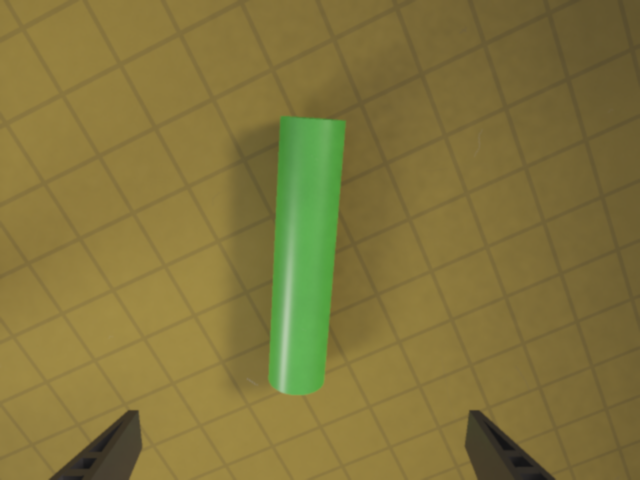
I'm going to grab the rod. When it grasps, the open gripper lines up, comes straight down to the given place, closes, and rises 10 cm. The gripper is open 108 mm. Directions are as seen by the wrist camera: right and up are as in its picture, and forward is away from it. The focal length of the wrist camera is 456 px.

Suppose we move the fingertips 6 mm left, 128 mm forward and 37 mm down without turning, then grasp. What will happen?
The fingers miss it, and close on air.

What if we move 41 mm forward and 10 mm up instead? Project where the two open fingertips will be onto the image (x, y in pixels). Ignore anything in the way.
[179, 363] and [435, 364]

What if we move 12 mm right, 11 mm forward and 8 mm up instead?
[186, 393] and [489, 393]

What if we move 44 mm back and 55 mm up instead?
[67, 271] and [525, 275]

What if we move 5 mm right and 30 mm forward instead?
[183, 397] and [455, 397]

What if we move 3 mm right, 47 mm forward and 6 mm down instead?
[190, 398] and [439, 398]

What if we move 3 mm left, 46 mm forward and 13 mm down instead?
[176, 415] and [426, 415]

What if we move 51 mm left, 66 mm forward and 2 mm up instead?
[88, 366] and [316, 366]

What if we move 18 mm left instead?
[84, 428] and [411, 428]
